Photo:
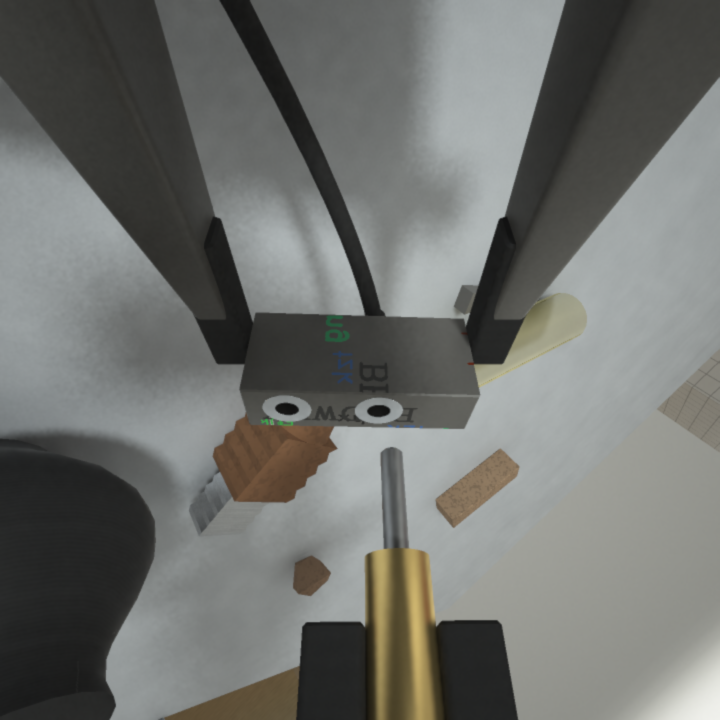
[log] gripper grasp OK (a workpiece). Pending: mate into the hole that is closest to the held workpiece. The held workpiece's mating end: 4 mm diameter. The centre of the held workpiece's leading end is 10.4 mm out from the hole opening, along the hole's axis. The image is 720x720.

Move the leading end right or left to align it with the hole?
Left
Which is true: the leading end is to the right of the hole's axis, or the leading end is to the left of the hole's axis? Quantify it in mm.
Right, 2 mm
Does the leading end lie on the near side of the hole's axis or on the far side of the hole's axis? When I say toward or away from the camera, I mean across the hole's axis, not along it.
Near side
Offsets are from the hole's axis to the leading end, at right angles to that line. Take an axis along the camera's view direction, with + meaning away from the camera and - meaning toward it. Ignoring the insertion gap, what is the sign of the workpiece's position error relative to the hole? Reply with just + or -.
-
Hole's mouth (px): (378, 411)
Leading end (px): (391, 450)
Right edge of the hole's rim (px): (390, 410)
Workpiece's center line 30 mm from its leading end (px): (401, 651)
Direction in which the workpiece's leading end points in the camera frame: [0.00, -0.78, 0.63]
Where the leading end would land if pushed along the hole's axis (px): (388, 402)
